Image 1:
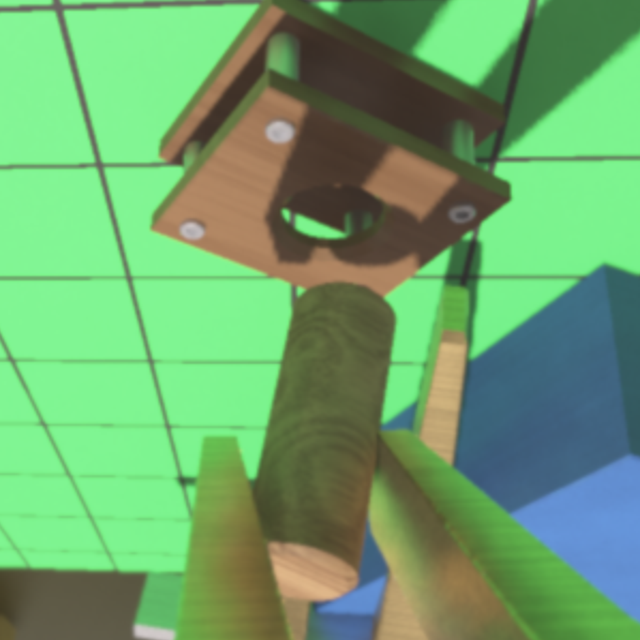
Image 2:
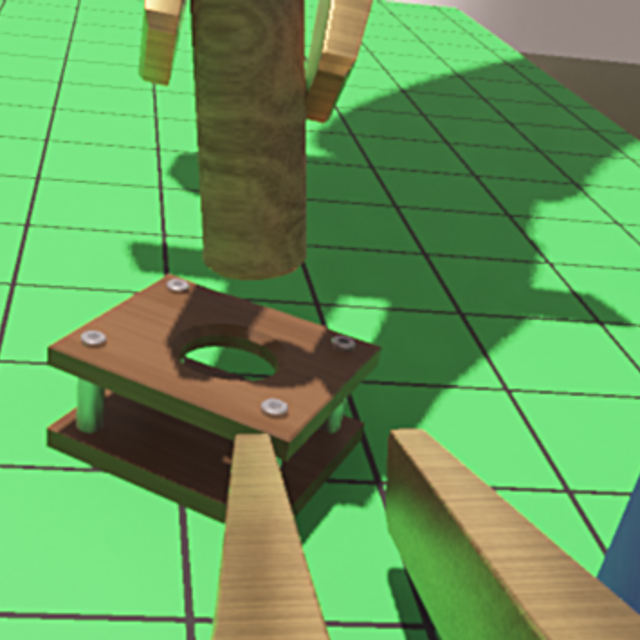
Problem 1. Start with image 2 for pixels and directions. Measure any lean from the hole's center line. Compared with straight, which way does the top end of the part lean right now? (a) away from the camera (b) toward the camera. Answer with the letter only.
a
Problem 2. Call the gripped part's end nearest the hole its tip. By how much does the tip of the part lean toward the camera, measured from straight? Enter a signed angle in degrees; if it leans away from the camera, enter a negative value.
3.4°
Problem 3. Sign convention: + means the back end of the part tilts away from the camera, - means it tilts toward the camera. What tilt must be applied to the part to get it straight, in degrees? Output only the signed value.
-3.4
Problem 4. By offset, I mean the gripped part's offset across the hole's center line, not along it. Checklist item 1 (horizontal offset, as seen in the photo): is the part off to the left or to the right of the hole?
Right
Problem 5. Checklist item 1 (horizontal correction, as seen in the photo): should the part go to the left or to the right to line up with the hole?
Left
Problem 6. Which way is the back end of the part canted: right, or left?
It's canted left.
